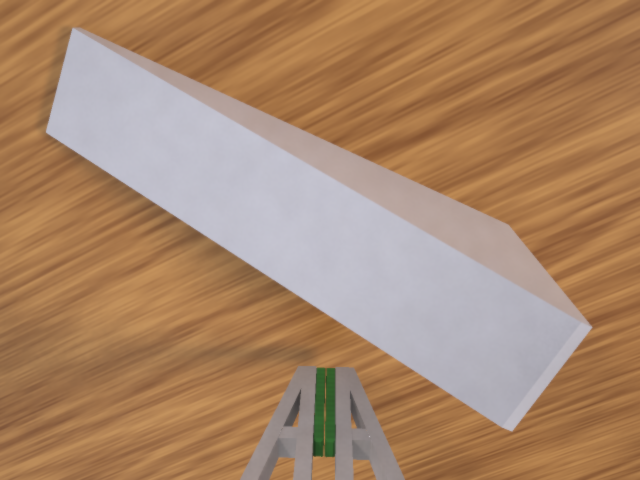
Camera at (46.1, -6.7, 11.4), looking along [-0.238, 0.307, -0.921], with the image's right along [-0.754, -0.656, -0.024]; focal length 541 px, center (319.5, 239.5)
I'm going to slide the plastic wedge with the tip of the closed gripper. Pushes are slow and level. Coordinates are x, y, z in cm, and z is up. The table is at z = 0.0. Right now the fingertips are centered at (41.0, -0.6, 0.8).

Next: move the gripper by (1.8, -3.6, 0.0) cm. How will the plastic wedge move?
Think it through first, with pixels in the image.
The push goes from (325, 374) to (371, 220).
In the image, it goes mostly up.
The center of mass is at (346, 228). Projected to the push's height, it's at (346, 217).
The push's line passes right of the center of mass.
Pushing up, right of the center of mass, turns it counterclockwise.
Answer: It slides, and turns counterclockwise by about 20° (seen from above).
